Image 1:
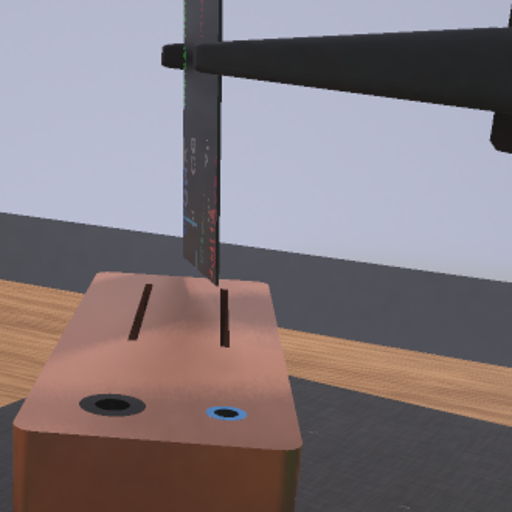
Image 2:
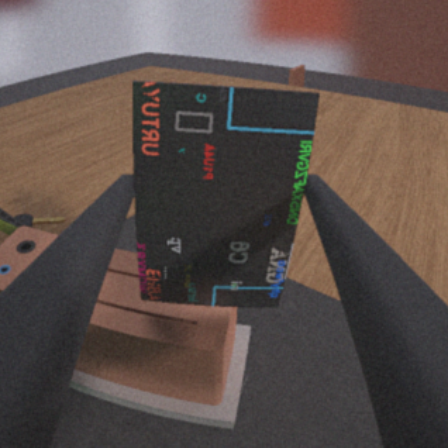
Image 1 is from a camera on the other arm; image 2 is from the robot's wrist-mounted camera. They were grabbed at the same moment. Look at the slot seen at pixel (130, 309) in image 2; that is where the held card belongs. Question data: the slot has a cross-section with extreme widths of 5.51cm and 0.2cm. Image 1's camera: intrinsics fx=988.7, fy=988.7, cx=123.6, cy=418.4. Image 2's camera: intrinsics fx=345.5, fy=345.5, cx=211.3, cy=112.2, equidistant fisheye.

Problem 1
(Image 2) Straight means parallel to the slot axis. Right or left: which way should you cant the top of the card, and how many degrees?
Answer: Left, 4 degrees

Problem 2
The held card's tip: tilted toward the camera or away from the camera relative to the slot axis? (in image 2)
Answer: Toward

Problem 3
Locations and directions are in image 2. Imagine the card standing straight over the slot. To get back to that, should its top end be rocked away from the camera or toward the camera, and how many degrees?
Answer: Toward the camera, 2 degrees.

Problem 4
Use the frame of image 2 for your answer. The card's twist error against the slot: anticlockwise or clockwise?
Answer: The twist error is anticlockwise.

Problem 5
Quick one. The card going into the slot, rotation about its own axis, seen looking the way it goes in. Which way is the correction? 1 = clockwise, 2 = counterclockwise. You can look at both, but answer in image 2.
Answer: 1
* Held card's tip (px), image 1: (199, 270)
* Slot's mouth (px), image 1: (224, 314)
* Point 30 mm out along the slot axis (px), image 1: (235, 184)
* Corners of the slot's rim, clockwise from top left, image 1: (220, 289), (227, 289), (229, 346), (220, 346)
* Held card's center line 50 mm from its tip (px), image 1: (200, 69)
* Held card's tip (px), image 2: (209, 305)
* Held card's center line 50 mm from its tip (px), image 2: (218, 198)
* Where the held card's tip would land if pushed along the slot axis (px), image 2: (209, 311)
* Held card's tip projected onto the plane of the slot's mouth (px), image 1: (198, 284)
